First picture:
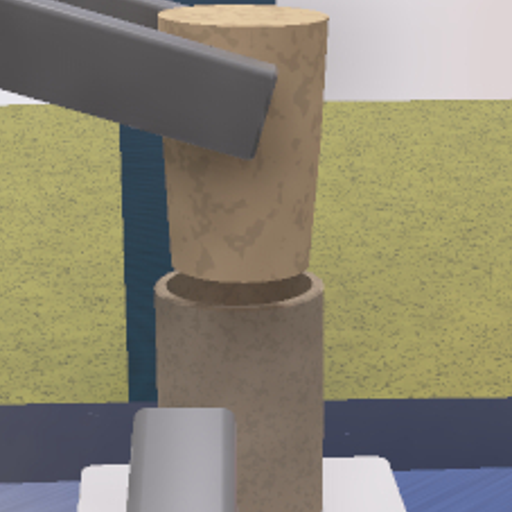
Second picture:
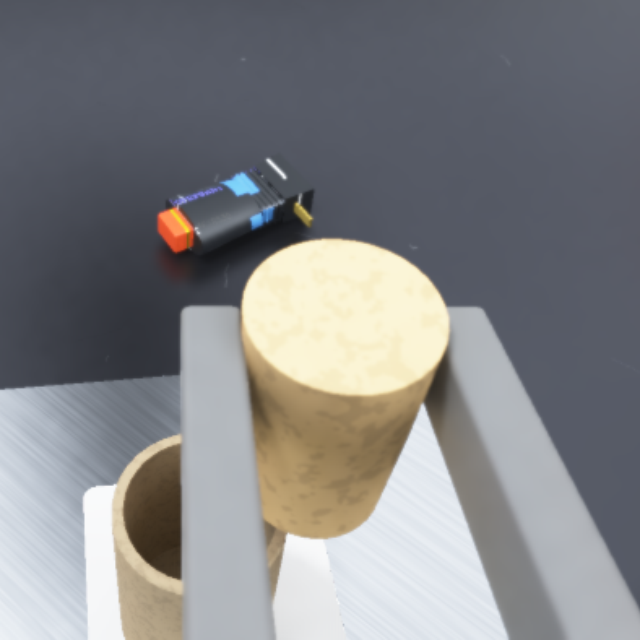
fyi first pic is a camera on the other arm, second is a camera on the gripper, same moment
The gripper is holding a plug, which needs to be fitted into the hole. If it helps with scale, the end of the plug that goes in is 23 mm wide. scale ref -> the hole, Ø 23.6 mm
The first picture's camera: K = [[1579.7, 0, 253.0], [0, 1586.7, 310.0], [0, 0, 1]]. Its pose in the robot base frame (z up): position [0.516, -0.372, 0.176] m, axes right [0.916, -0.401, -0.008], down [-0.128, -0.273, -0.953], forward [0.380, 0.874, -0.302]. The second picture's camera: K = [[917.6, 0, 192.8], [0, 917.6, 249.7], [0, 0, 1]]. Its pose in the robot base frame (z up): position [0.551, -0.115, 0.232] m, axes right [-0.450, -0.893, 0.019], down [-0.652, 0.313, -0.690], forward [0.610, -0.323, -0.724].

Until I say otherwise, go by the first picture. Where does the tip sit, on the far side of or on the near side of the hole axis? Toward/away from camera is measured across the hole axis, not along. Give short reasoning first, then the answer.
The first picture: tip at x=240, y=262, hole at x=239, y=283
The second picture: tip at x=311, y=474, hole at x=200, y=507
Let g be the gap along the axis, d the offset away from the first picture's camera, and s the offset to the right in the first picture
s ≈ 0.2 mm
In the first picture it looks 3.1 mm out along the axis: 0.96 g + 0.29 d = 3.1
In the second picture it looks 16.1 mm across the axis (right is positive): -0.99 d - 0.12 s = 16.1
Solving: g = 8.1 mm, d = -16.3 mm
Answer: near side
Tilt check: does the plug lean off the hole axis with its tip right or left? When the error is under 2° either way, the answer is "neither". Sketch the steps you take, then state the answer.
Tip at x=240, y=262
30 mm back along its center line: x=242, y=61
If it were straight, that would be at x=238, y=61
The difference has a component of 4.6 px right
At about 6.96 px/mm, that's 4.6 / 6.96 = 0.7 mm
Its top leans asin(0.7 / 30) = 1° that way, so its tip points left
Answer: neither
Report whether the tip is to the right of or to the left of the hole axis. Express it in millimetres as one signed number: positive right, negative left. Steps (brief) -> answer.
Tip at x=240, y=262, hole at x=239, y=283
Gap along the axis ≈ 8.0 mm
Pushed straight in, it lands at x=241, y=314
Its miss has a component of 1.4 px right
Scale that way ≈ 6.42 px/mm
Offset = 1.4 / 6.42 = 0.2 mm
Answer: 0.2
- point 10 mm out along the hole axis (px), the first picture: x=238, y=222
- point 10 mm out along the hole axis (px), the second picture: x=202, y=474
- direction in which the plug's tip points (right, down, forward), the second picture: [-0.02, 0.71, 0.71]
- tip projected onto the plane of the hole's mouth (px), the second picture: x=305, y=501
